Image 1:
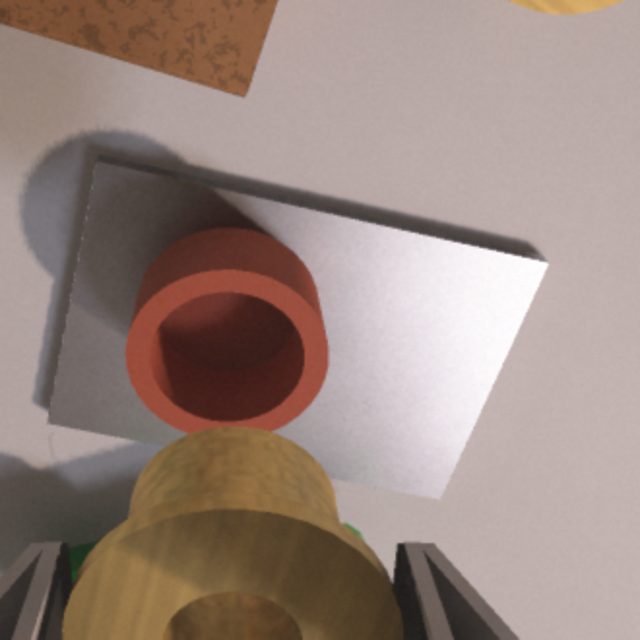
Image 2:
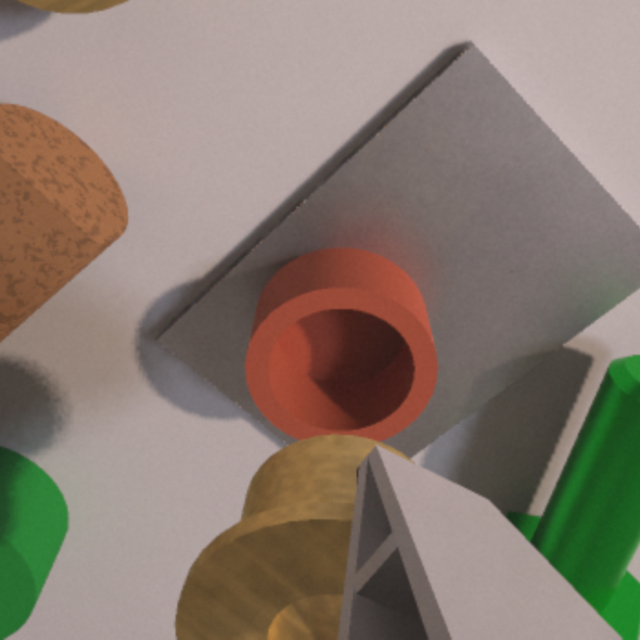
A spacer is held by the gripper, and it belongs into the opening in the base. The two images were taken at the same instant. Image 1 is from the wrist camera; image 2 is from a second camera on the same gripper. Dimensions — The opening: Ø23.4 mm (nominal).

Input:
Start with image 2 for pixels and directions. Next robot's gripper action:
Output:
Swing the spacer's rear end 2.9 deg right, pivoting on its leading end. Move the spacer 1.2 mm away from the camera. Then guide it straight in.
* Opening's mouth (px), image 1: [227, 359]
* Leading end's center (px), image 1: [233, 512]
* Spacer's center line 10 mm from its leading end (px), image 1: [233, 588]
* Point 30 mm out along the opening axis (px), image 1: [225, 520]
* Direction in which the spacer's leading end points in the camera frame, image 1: [0.01, -0.32, 0.95]
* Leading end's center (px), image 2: [341, 514]
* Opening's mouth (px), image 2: [341, 372]
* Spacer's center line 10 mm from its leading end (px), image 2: [337, 587]
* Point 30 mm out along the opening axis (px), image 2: [342, 524]
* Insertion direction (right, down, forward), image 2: [0.01, -0.37, 0.93]
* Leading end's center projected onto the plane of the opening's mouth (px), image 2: [340, 365]
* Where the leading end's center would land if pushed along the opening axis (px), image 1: [233, 355]
